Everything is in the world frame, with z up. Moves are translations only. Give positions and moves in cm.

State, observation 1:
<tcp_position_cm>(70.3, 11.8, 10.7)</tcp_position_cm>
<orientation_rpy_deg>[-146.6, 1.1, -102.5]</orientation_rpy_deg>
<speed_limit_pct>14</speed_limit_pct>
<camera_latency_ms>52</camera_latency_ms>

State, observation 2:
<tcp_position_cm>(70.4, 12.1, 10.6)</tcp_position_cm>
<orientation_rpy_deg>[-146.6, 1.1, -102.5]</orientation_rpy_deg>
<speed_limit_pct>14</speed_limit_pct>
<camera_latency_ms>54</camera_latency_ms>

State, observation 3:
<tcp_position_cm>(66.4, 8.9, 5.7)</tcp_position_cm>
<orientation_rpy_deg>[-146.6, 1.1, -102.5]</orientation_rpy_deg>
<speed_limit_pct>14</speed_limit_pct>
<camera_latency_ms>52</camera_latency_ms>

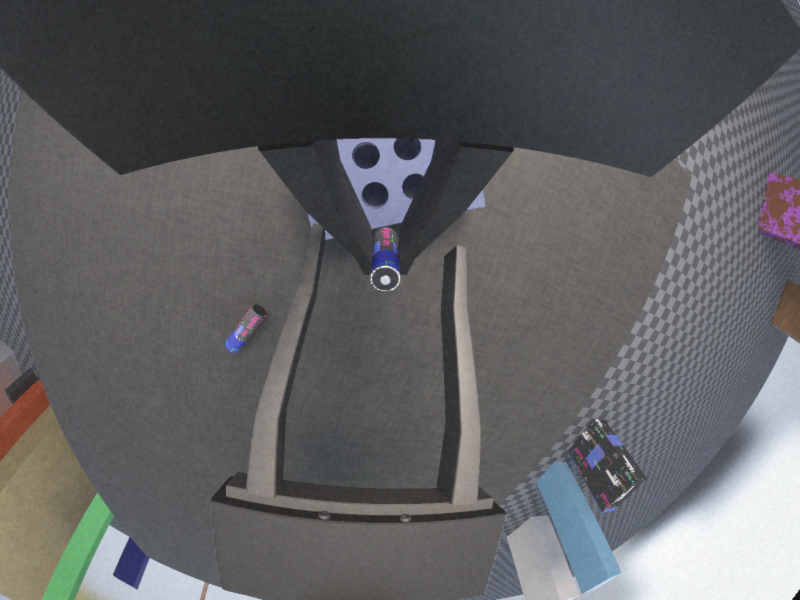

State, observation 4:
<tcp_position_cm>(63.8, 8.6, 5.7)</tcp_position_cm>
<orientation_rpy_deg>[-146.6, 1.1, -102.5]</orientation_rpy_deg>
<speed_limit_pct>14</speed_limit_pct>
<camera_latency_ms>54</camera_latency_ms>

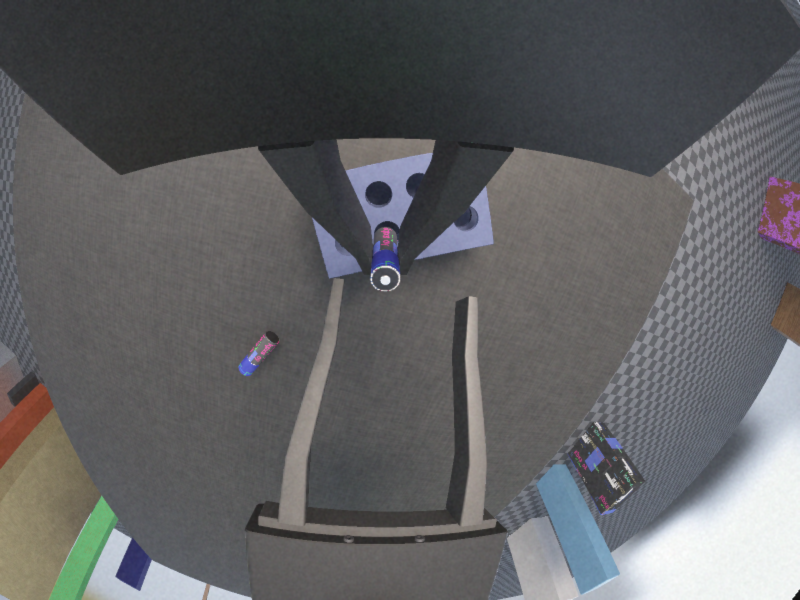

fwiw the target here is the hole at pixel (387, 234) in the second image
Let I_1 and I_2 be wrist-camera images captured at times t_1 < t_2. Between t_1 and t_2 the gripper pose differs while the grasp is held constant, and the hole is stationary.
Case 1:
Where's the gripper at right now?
(63.8, 8.6, 5.7)

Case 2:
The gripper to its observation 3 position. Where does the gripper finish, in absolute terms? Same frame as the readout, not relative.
(66.4, 8.9, 5.7)
